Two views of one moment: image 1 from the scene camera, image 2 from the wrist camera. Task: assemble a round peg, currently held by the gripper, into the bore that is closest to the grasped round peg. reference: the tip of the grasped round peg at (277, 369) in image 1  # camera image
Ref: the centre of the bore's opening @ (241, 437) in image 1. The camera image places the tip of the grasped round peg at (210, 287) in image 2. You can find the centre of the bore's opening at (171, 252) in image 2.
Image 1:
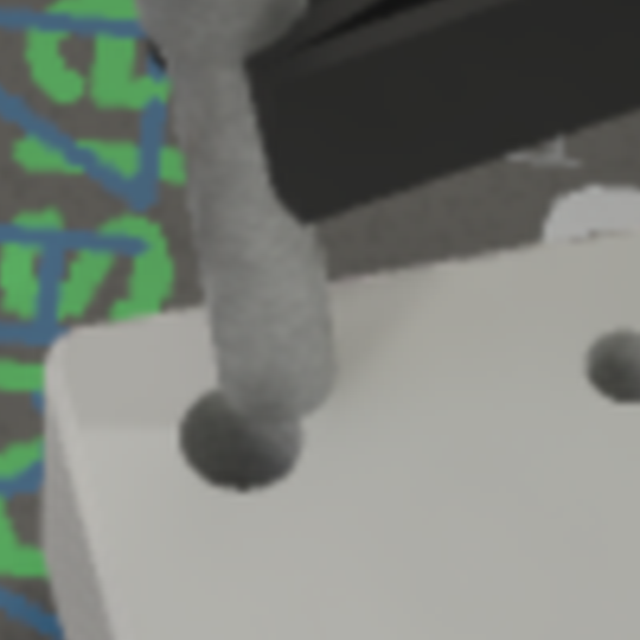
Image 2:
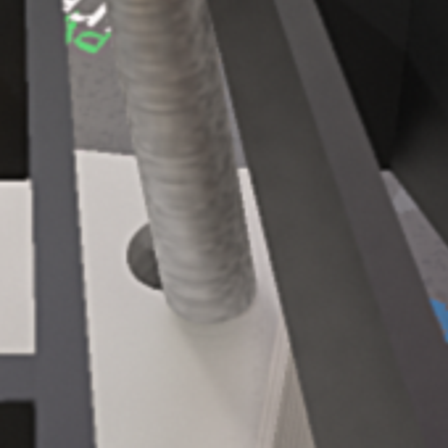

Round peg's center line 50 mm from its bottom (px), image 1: (226, 29)
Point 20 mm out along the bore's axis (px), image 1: (249, 292)
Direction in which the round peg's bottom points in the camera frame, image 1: [0.14, 0.55, 0.82]
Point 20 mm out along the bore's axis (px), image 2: (142, 111)
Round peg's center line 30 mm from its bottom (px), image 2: (162, 33)
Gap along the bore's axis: 0.7 mm
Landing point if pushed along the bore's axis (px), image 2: (211, 292)
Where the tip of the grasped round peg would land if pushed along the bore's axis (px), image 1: (277, 375)
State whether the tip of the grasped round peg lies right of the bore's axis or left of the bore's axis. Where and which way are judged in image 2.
Right
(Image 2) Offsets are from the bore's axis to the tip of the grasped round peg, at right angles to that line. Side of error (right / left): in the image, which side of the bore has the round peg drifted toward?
Right
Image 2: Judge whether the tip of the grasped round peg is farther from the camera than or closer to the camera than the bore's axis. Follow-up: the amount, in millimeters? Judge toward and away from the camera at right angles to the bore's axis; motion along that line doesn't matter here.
Closer, 5.5 mm
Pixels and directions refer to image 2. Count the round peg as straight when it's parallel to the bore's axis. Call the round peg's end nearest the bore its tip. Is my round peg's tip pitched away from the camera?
No.
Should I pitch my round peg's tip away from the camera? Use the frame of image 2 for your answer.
Yes.
